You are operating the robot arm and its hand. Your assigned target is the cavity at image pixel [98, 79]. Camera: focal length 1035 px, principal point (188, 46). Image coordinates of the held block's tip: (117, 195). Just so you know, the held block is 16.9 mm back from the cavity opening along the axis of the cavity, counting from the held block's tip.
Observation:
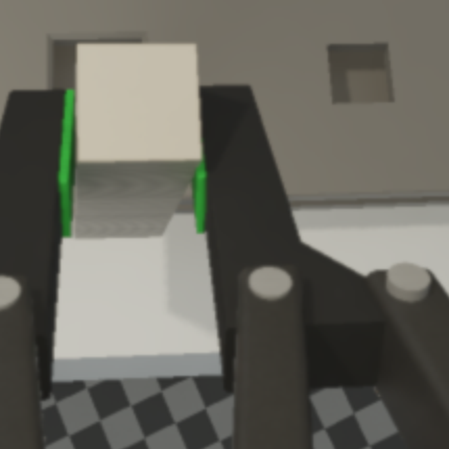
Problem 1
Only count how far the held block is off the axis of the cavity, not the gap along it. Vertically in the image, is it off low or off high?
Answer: Low
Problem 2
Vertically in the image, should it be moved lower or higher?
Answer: Higher
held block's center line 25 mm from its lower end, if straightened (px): (114, 163)
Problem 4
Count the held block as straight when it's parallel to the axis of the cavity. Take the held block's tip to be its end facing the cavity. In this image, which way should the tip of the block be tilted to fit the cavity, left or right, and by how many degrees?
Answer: Right, 4 degrees
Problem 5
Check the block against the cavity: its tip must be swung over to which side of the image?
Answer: Right
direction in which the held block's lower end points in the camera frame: [-0.11, 0.34, 0.94]
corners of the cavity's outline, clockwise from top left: (52, 38), (142, 36), (144, 122), (52, 124)
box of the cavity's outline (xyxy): [52, 36, 144, 124]
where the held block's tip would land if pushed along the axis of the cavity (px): (119, 213)
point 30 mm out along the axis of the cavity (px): (92, 27)
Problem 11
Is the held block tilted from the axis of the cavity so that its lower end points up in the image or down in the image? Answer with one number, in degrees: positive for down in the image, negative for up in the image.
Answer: 0
